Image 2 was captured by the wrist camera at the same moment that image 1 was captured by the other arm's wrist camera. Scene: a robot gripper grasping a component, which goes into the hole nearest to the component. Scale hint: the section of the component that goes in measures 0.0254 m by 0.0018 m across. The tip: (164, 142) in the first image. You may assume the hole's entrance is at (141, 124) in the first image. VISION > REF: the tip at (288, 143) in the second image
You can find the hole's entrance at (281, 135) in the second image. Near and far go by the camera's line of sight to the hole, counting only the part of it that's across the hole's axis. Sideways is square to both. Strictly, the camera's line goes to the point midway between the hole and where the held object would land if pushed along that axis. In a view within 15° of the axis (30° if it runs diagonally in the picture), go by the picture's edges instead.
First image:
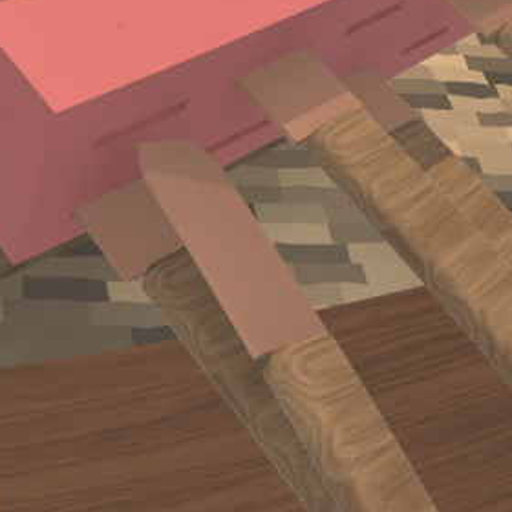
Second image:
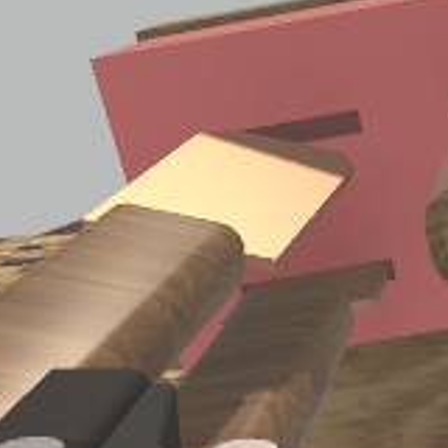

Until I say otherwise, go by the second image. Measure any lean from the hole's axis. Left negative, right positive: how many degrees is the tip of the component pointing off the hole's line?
5°
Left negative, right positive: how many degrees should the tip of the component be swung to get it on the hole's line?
-5°
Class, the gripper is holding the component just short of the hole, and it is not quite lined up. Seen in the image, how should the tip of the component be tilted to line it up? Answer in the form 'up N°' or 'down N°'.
down 4°
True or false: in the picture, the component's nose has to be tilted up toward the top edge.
False
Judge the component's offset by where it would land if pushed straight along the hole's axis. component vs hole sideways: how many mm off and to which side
2.3 mm, right
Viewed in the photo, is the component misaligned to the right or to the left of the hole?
Right
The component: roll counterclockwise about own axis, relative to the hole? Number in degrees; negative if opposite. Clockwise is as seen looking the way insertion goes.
-21
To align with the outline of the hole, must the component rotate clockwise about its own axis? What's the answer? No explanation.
no
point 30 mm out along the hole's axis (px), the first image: (223, 219)
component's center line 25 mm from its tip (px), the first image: (221, 230)
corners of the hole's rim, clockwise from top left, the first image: (95, 139), (188, 99), (184, 110), (92, 150)
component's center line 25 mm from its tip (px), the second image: (245, 184)
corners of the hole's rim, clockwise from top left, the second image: (199, 138), (357, 109), (362, 132), (205, 160)
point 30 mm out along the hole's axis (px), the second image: (245, 166)
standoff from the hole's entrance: 6.3 mm
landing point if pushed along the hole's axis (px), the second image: (294, 137)
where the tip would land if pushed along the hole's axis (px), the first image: (148, 123)
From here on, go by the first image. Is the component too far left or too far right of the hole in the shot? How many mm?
Right, 1.2 mm
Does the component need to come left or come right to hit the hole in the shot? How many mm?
Left, 1.2 mm
